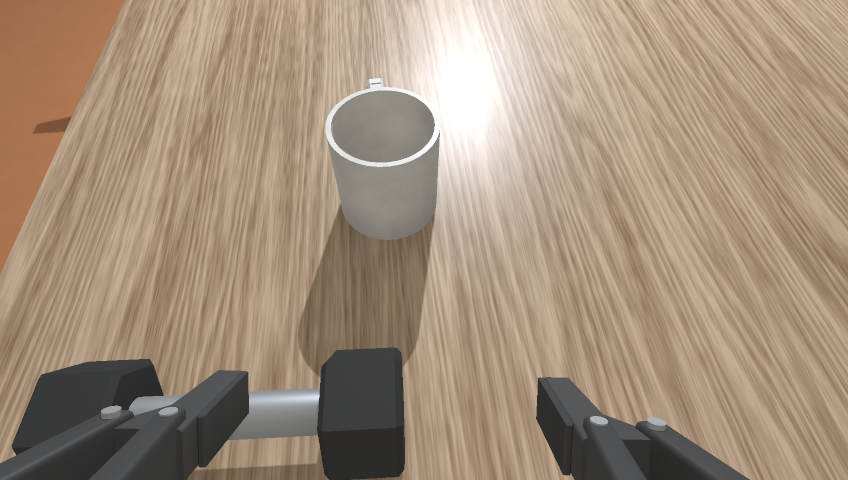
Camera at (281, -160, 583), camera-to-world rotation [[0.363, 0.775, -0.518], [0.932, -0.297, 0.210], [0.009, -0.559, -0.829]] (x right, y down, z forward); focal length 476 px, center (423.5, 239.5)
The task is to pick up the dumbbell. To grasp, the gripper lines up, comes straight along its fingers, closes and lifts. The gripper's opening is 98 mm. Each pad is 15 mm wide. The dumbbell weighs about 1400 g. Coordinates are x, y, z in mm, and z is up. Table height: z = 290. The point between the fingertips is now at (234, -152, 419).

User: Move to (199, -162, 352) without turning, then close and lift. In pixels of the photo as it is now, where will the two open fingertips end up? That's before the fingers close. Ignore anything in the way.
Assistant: (256, 373) and (455, 377)

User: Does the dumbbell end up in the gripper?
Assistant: No

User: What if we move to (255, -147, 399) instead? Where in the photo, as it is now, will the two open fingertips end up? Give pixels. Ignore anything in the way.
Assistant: (290, 460) and (566, 466)

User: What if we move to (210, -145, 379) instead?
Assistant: (281, 363) and (504, 367)

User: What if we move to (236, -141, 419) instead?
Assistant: (281, 388) and (567, 394)

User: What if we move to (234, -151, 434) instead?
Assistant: (238, 378) and (548, 384)
